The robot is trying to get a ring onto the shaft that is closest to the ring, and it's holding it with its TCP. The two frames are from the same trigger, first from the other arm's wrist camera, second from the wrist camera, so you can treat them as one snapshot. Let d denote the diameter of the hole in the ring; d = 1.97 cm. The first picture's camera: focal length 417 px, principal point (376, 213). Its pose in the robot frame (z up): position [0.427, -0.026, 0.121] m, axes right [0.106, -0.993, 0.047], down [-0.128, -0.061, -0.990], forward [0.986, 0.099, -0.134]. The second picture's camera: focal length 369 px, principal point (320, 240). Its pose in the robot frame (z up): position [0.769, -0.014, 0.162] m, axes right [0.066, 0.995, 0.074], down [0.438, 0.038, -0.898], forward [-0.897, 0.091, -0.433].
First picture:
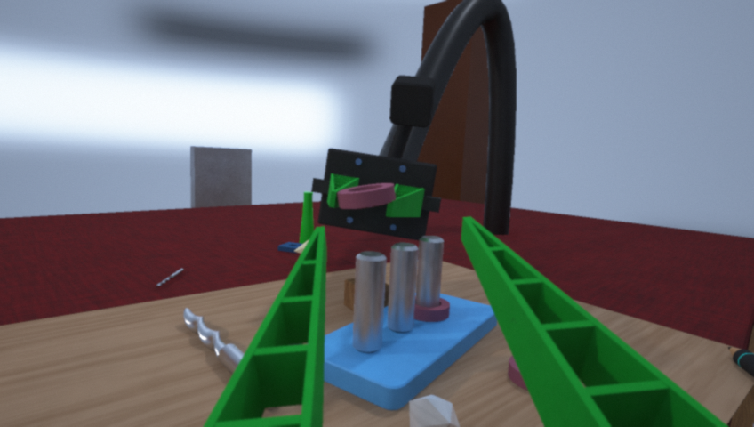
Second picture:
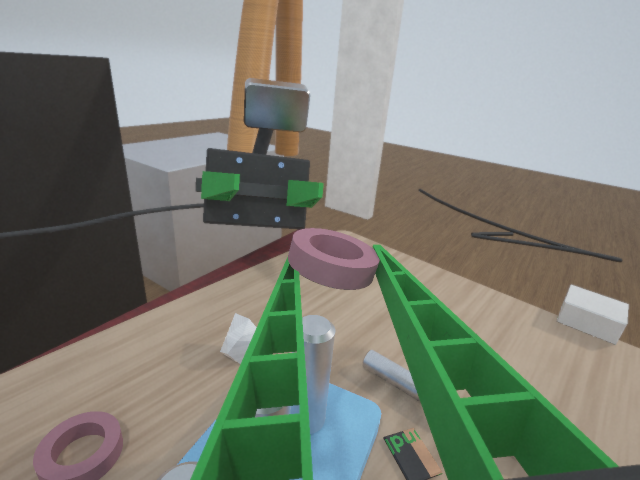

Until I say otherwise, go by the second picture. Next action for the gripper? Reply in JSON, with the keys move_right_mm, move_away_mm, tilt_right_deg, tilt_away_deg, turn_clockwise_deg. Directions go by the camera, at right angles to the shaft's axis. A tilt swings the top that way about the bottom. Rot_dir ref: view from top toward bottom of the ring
{"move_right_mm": -4.0, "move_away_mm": 1.7, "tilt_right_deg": -10, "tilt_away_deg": -5, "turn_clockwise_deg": 0}
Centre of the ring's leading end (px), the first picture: (367, 203)
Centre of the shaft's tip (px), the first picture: (371, 253)
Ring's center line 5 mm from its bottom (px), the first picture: (366, 194)
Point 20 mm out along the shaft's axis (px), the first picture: (373, 218)
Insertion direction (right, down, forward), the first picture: [-0.05, 0.99, 0.13]
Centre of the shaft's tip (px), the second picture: (314, 324)
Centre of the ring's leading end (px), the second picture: (330, 267)
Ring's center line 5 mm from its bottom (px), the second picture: (334, 254)
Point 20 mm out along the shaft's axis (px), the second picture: (318, 282)
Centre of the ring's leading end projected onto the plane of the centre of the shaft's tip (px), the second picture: (324, 328)
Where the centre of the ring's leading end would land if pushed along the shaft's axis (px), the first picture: (365, 252)
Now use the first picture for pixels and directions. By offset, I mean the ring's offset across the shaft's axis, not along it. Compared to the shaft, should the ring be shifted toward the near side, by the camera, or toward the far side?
Toward the near side, 2.6 mm.
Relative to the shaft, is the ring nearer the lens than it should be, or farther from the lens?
Farther
